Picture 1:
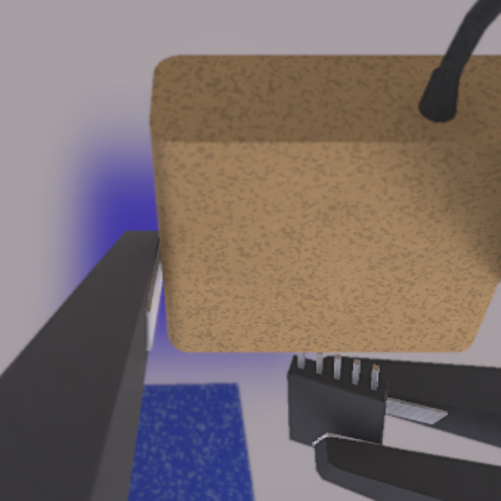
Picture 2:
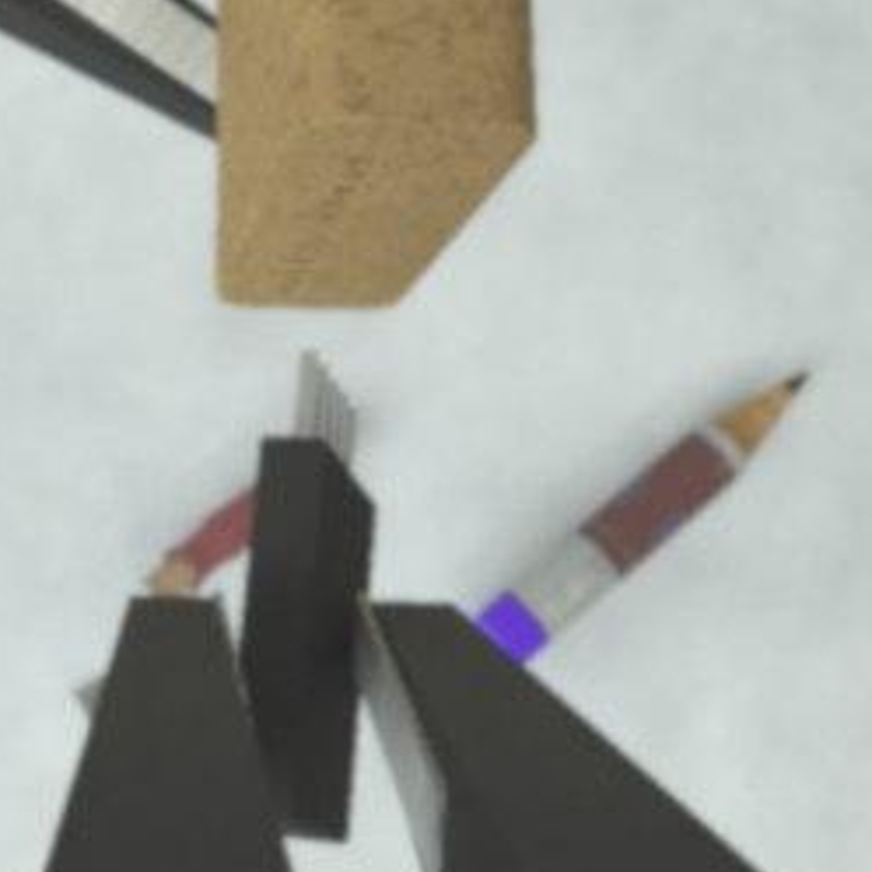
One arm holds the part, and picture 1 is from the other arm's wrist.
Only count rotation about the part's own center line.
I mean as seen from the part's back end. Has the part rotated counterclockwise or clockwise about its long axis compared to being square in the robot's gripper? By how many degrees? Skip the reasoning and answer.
Counterclockwise, 20°

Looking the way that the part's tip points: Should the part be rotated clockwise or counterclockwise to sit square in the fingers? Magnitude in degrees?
Clockwise, 20°
